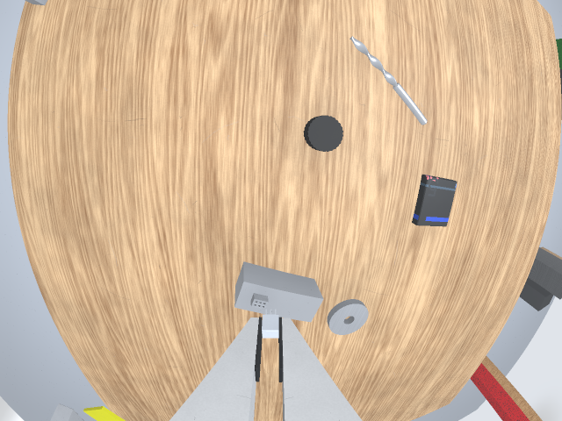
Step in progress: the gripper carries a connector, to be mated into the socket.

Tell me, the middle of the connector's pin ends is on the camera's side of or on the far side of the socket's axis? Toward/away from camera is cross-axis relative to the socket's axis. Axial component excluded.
Camera's side
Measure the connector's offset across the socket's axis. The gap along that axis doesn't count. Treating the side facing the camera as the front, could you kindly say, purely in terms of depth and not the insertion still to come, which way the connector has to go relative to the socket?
Toward the back
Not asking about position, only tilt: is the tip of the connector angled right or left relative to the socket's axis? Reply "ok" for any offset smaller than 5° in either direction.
Right
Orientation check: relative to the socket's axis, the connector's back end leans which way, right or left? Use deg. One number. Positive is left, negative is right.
7
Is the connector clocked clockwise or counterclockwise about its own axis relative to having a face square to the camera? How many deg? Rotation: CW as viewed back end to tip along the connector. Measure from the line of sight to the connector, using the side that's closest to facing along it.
Unclear from this view: probably between 3° clockwise and 29° counterclockwise. A closer look or another angle would help.
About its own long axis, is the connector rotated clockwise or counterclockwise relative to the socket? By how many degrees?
Can't tell exactly from this view: somewhere between 6° clockwise and 26° counterclockwise. I'd look again from closer, or from another side.
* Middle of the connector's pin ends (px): (270, 311)
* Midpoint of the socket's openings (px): (259, 304)
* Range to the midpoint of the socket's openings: 15.6 cm
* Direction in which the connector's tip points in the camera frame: [0.00, -0.30, 0.95]
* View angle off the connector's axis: 40°
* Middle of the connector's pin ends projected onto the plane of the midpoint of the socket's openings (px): (269, 301)
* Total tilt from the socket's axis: 7°
